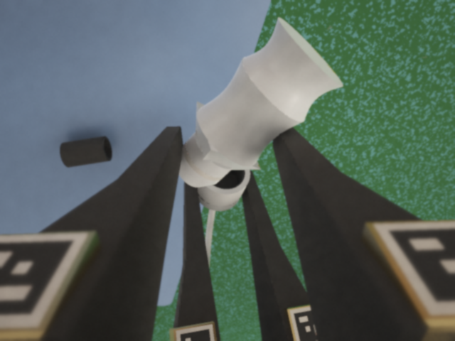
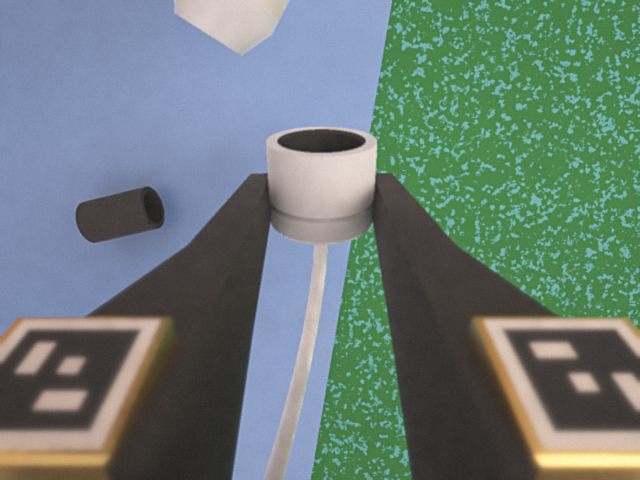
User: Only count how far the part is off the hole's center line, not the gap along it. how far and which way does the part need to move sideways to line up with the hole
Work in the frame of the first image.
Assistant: 15 mm right
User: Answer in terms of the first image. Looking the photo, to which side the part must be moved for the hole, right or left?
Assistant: Right
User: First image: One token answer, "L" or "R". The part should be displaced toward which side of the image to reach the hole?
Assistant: R
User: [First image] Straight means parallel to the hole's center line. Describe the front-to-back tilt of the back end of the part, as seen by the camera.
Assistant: Leaning away from the camera
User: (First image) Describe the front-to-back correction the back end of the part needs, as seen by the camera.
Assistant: Leaning toward the camera
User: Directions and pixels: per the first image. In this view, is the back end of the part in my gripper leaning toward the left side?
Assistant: No
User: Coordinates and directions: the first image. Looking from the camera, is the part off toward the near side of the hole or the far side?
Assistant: Near side
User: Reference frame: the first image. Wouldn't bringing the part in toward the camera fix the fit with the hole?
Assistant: No
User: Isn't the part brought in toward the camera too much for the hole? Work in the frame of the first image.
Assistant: Yes
